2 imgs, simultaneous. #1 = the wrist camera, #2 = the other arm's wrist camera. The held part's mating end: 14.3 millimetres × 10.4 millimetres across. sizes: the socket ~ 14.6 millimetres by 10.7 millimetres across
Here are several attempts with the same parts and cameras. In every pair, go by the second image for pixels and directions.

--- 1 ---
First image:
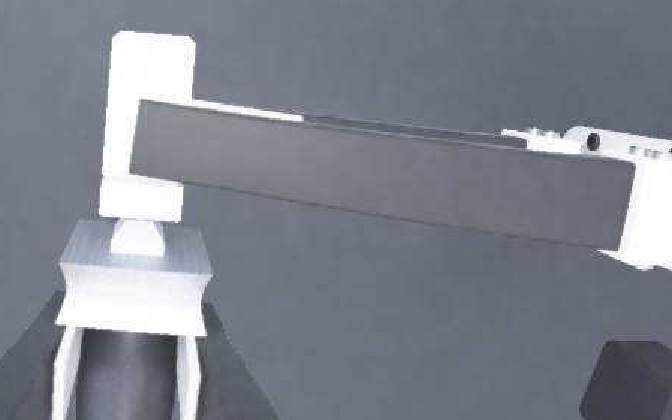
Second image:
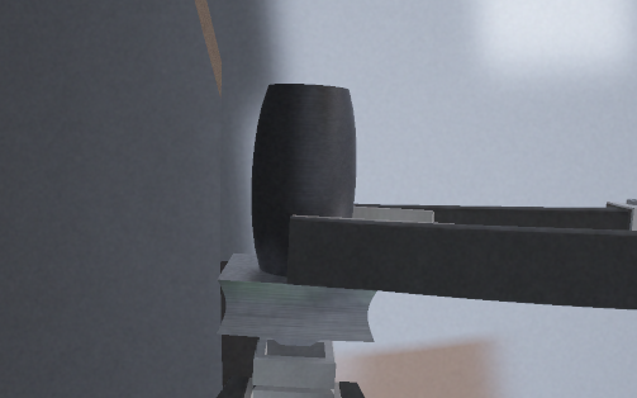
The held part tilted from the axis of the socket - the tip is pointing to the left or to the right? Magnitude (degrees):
0 deg
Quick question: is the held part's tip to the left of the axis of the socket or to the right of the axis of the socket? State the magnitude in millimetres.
Left, 0.1 mm
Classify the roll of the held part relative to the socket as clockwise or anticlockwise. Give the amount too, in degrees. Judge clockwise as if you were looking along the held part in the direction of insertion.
0 deg
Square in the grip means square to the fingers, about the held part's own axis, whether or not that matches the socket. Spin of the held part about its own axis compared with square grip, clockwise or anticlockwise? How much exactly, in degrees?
0 deg
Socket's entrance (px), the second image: (295, 348)
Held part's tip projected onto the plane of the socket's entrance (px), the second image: (295, 348)

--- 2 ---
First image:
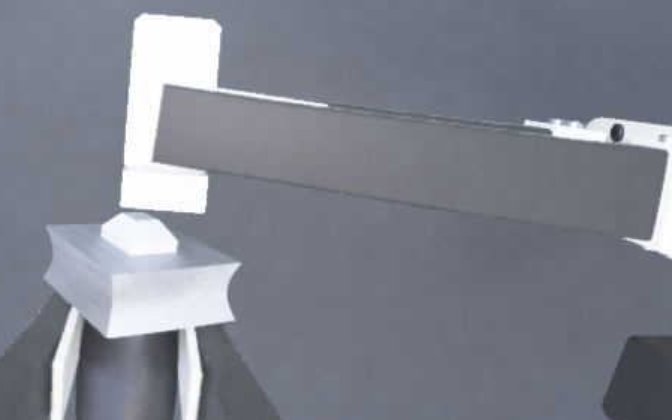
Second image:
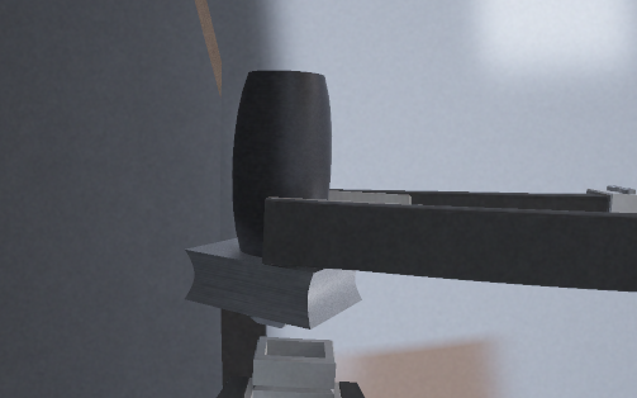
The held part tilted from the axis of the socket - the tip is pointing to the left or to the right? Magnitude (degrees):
0 deg
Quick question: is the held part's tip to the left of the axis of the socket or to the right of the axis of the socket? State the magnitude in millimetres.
Left, 5.5 mm
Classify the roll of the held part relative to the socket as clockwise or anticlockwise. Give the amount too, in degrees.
Clockwise, 28 deg
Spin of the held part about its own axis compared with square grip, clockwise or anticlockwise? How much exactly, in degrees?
Clockwise, 28 deg
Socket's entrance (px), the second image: (295, 348)
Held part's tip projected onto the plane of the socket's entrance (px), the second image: (273, 341)

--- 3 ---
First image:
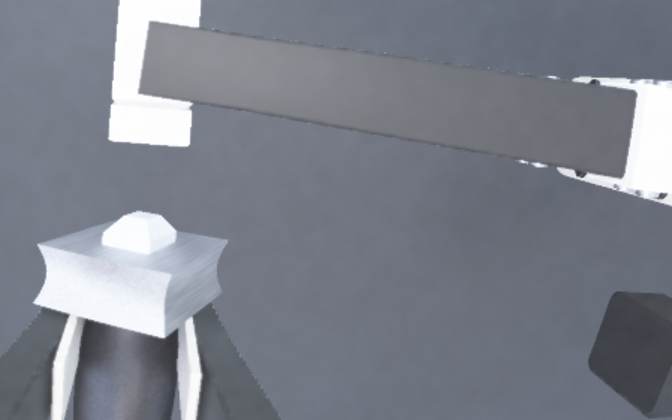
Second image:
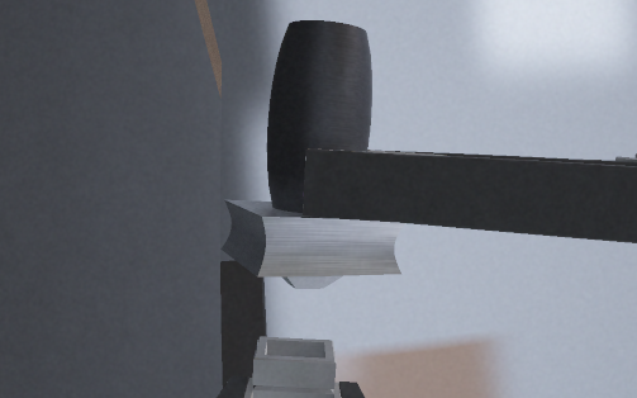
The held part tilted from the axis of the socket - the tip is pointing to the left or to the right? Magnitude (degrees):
Left, 2 deg
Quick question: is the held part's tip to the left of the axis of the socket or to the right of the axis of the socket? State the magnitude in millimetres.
Right, 1.7 mm
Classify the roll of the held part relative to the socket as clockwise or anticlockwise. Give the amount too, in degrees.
Anticlockwise, 24 deg
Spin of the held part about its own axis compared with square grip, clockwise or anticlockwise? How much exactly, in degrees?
Anticlockwise, 24 deg
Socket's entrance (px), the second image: (295, 348)
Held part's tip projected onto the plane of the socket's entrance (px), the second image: (302, 348)
